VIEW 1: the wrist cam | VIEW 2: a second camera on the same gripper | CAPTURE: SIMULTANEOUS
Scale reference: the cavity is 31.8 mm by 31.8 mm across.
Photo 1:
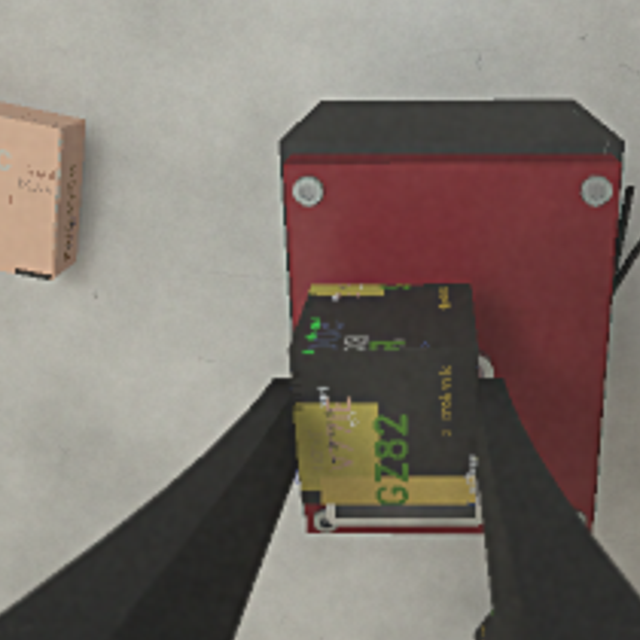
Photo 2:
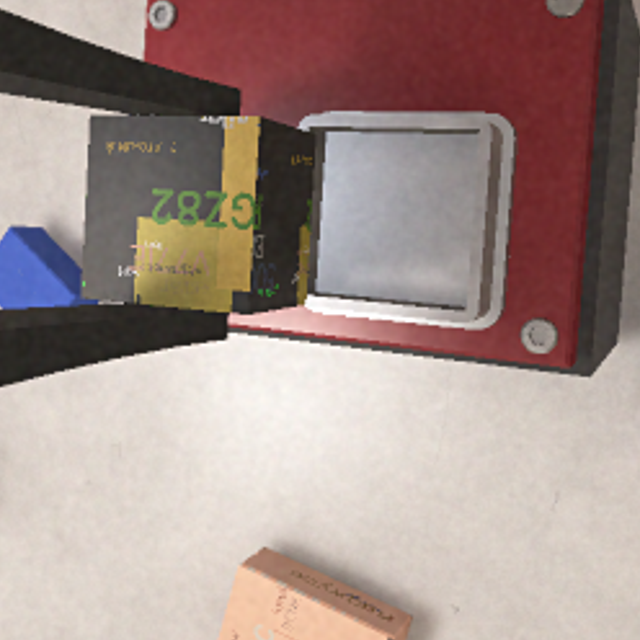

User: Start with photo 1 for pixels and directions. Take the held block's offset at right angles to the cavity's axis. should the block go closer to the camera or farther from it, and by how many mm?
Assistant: farther from the camera, 27.5 mm

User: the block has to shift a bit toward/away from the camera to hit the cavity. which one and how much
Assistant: away, 27.5 mm

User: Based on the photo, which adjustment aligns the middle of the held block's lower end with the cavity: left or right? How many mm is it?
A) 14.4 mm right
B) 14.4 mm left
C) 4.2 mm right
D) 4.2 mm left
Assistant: C

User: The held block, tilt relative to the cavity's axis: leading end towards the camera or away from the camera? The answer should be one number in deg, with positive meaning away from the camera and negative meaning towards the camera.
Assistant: -2.1

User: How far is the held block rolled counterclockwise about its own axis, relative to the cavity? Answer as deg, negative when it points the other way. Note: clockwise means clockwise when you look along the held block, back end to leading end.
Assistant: 0.5
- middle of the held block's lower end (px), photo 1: [393, 355]
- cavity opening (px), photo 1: [404, 458]
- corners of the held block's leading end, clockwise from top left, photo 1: [311, 284], [471, 283], [469, 421], [321, 421]
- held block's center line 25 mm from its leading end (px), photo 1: [386, 422]
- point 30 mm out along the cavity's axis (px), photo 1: [398, 547]
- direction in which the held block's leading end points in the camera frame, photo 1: [0.01, -0.37, 0.93]
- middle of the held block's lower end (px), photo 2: [233, 215]
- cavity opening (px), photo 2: [384, 215]
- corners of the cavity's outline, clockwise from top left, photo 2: [308, 126], [479, 129], [466, 311], [297, 294]
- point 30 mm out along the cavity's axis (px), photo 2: [327, 210]
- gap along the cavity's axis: 5.7 mm
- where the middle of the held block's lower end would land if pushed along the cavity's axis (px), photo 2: [245, 216]
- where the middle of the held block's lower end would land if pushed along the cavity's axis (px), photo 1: [394, 343]
